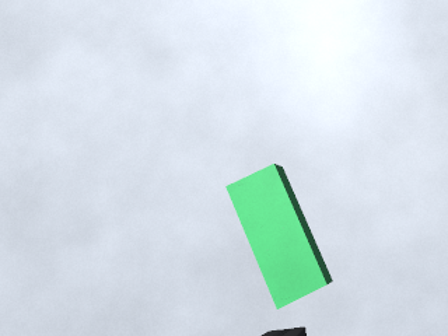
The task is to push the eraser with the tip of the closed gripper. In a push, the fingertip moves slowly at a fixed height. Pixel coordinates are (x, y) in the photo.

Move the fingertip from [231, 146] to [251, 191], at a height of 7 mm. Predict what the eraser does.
It slides along with almost no turn.
